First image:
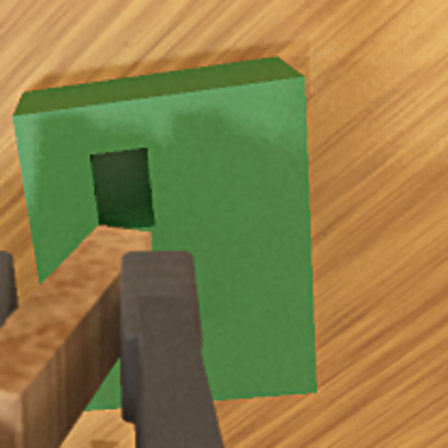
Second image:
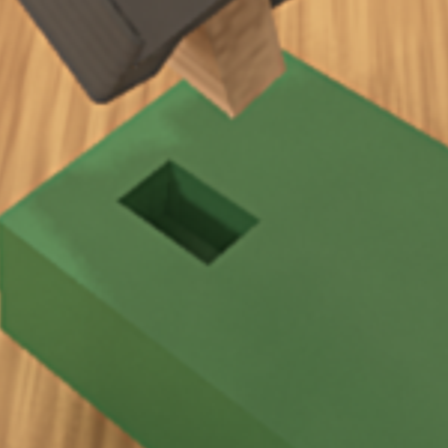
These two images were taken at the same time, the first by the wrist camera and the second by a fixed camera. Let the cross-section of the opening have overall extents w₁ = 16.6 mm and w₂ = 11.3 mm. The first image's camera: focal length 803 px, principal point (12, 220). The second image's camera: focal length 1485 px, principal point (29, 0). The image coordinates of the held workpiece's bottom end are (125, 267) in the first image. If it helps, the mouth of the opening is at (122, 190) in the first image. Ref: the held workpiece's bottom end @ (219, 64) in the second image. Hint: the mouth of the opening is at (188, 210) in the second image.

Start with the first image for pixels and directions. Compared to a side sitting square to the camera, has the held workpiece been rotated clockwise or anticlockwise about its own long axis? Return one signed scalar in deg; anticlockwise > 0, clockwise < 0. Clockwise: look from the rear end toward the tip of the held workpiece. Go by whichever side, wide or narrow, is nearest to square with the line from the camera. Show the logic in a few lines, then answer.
Across its tip, its midline runs from (103, 263) to (148, 270)
Square to the camera, that would run from (107, 252) to (144, 281)
So it's rolled about 34° anticlockwise
Answer: 34

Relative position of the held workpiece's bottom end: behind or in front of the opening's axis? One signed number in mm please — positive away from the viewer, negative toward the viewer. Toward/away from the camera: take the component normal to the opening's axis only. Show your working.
The first image: tip at (125, 267), opening at (122, 190)
The second image: tip at (219, 64), opening at (188, 210)
Let g be the gap along the axis, d the offset away from the first image's camera, and s the offset to the right in the first image
s ≈ -0.7 mm
In the first image it looks 12.7 mm out along the axis: 0.31 g + 0.95 d + 0.01 s = 12.7
In the second image it looks 18.2 mm out along the axis: 0.67 g - 0.46 d + 0.58 s = 18.2
Solving: g = 30.2 mm, d = 3.5 mm
Answer: 3.5

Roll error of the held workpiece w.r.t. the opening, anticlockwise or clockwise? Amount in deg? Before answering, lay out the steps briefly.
Across its tip, its midline runs from (103, 263) to (148, 270)
Matched to the opening, that would run from (103, 266) to (148, 268)
So it's rolled about 7° clockwise
Answer: clockwise, 7°

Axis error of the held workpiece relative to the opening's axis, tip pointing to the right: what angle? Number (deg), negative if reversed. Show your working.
Tip at (125, 267)
30 mm back along its center line: (55, 355)
If it were straight, that would be at (133, 358)
The difference has a component of 77.9 px to the left
At about 7.51 px/mm, that's 77.9 / 7.51 = 10.4 mm
Its rear end leans asin(10.4 / 30) = 20° that way, so its tip points to the right
Answer: 20
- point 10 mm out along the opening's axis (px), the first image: (124, 207)
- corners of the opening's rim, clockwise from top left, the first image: (89, 154), (147, 147), (155, 226), (99, 232)
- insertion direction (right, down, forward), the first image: [0.10, -0.35, 0.93]
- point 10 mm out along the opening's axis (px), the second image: (192, 160)
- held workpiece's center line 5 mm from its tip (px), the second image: (213, 42)
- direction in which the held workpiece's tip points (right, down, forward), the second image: [0.26, 0.57, 0.78]
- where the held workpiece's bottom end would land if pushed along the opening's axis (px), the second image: (203, 227)
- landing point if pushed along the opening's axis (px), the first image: (120, 207)
